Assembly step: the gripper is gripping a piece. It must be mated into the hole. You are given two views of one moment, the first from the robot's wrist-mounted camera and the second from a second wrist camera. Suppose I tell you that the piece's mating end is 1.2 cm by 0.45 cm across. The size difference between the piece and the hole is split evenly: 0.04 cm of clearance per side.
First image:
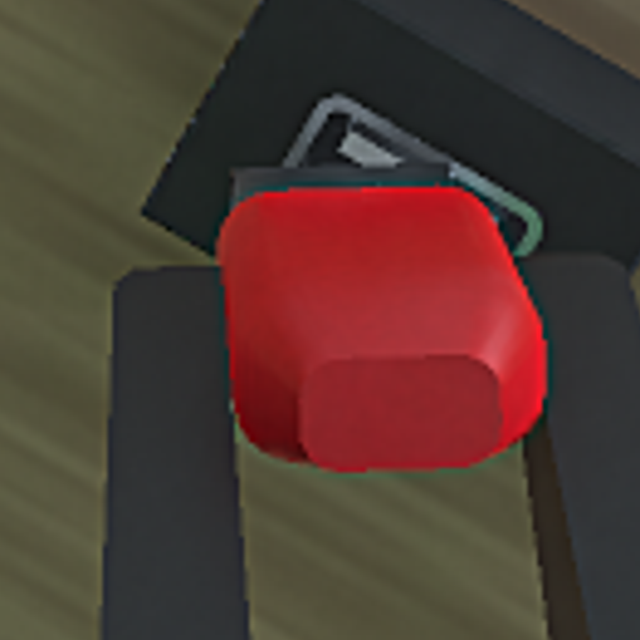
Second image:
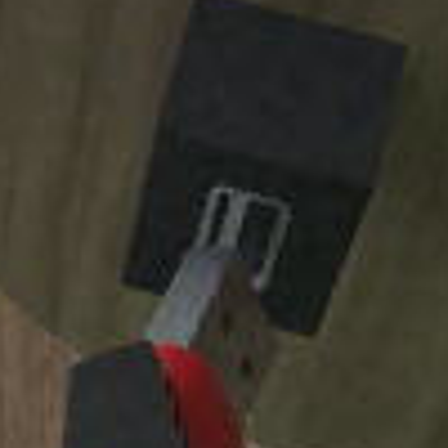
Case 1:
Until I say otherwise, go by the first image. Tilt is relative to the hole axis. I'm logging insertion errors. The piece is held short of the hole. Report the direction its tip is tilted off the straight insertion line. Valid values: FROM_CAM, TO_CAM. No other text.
FROM_CAM
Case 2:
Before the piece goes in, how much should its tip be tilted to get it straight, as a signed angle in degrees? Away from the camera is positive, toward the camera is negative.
-7°
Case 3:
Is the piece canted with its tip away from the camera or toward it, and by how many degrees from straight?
Tip away from the camera, 7°
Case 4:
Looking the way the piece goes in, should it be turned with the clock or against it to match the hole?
With it
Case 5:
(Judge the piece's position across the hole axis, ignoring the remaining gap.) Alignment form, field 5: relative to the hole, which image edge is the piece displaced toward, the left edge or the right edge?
Left edge
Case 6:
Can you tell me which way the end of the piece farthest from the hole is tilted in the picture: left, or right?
Right
